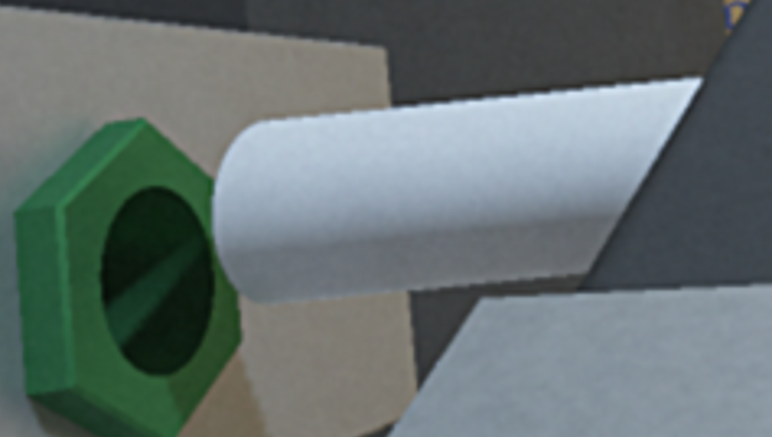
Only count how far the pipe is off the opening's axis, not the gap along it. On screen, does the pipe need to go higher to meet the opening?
No
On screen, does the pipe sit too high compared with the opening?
Yes
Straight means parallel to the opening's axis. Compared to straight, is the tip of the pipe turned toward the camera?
No
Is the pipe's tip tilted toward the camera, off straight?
No.
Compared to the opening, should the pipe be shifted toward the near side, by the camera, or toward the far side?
Toward the near side, 2.1 mm.
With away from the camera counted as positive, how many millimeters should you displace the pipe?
-2.1 mm
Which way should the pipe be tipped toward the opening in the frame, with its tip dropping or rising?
dropping
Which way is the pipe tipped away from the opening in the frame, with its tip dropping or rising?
rising
